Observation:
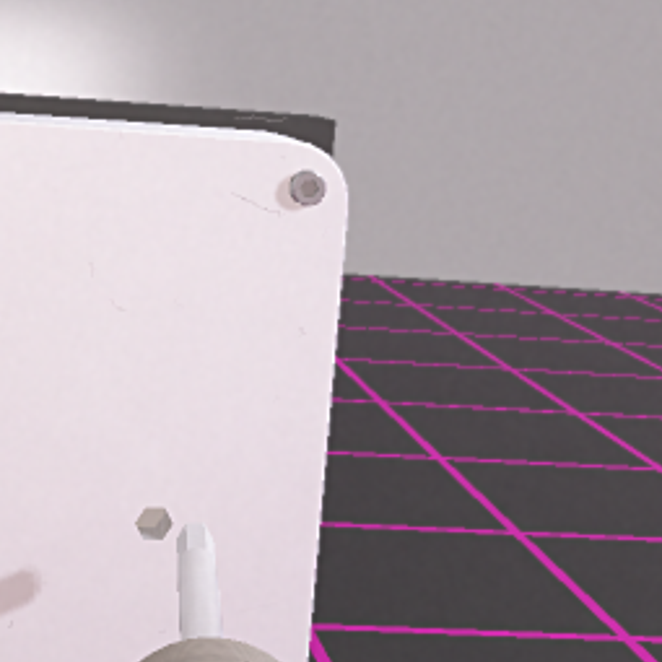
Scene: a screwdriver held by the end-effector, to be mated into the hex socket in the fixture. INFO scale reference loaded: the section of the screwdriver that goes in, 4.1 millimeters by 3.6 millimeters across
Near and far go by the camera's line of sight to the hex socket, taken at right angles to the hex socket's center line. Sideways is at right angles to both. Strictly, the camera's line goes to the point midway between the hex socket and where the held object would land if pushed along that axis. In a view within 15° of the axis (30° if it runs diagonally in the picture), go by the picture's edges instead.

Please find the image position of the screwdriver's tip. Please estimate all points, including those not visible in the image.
(194, 537)

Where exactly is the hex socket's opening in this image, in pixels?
(154, 523)

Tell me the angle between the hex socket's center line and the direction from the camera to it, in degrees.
21

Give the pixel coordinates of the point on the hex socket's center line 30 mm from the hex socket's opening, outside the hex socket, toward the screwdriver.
(205, 617)

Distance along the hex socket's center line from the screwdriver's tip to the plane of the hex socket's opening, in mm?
11.2 mm

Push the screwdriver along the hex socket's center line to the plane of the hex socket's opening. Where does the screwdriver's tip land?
(176, 507)

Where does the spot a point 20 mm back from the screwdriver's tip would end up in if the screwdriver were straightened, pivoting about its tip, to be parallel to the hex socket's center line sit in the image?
(233, 602)

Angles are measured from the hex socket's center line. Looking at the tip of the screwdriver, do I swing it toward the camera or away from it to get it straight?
Toward

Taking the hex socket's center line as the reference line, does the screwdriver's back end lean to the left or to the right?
left

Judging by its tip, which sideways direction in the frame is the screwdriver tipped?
Right
